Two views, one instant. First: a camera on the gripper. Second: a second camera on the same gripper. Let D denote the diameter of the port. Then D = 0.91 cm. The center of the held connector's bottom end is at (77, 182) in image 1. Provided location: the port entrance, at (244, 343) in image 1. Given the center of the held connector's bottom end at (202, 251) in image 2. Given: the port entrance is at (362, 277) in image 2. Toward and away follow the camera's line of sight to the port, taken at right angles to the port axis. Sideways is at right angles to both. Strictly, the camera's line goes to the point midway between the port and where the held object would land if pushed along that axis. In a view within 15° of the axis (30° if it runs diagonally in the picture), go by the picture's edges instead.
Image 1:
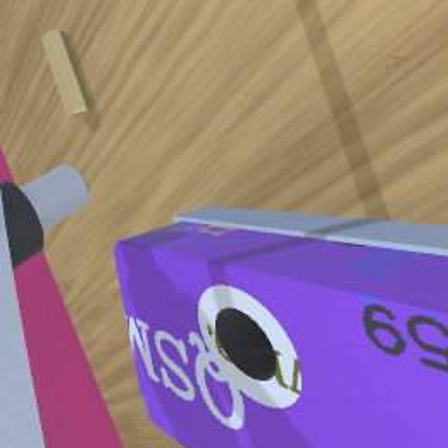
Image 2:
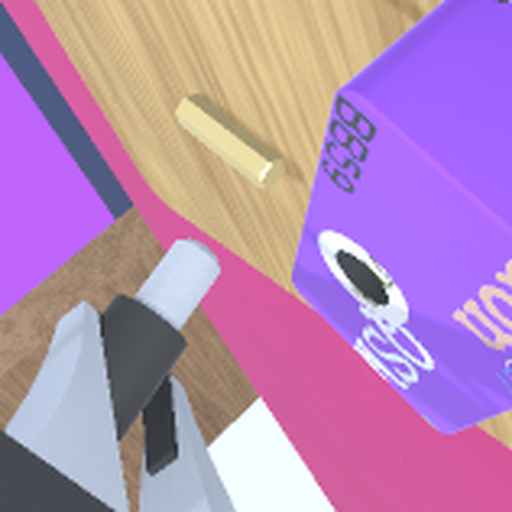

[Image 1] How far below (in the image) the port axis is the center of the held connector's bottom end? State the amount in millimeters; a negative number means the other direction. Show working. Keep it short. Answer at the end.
Tip at (77, 182), port at (244, 343)
Gap along the axis ≈ 7.1 mm
Pushed straight in, it lands at (106, 175)
Its miss has a component of 196.7 px up in the image
Scale that way ≈ 6.58 px/mm
Offset = 196.7 / 6.58 = 29.9 mm
Answer: -29.9
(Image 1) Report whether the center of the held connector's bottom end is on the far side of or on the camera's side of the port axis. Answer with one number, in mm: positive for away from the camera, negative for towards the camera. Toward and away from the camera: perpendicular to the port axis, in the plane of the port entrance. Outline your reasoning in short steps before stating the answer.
Image 1: tip at (77, 182), port at (244, 343)
Image 2: tip at (202, 251), port at (362, 277)
Let g be the gap along the axis, d the offset away from image 1's camera, and s the offset downward in image 1
s ≈ -29.9 mm
In image 1 it looks 9.2 mm out along the axis: 0.74 g + 0.65 d + 0.18 s = 9.2
In image 2 it looks 15.3 mm out along the axis: 0.95 g + 0.29 d - 0.15 s = 15.3
Solving: g = 7.0 mm, d = 14.5 mm
Answer: 14.5
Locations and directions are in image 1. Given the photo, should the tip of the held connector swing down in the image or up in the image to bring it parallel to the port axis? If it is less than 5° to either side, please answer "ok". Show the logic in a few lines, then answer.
Tip at (77, 182)
10 mm back along its center line: (37, 206)
If it were straight, that would be at (31, 192)
The difference has a component of 14.1 px down in the image
At about 5.63 px/mm, that's 14.1 / 5.63 = 2.5 mm
Its back end leans asin(2.5 / 10) = 14° that way, so its tip points up in the image
Answer: down
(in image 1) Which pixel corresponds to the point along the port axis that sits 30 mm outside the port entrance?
(61, 440)
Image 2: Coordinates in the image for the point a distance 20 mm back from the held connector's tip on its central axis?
(128, 352)
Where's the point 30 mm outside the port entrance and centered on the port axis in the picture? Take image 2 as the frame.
(181, 445)
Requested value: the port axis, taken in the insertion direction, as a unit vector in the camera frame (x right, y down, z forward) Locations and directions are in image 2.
[0.73, -0.65, 0.21]
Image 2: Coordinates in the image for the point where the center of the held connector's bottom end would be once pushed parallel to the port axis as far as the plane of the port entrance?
(234, 222)
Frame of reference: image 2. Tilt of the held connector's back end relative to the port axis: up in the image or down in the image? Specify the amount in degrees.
down, 13°
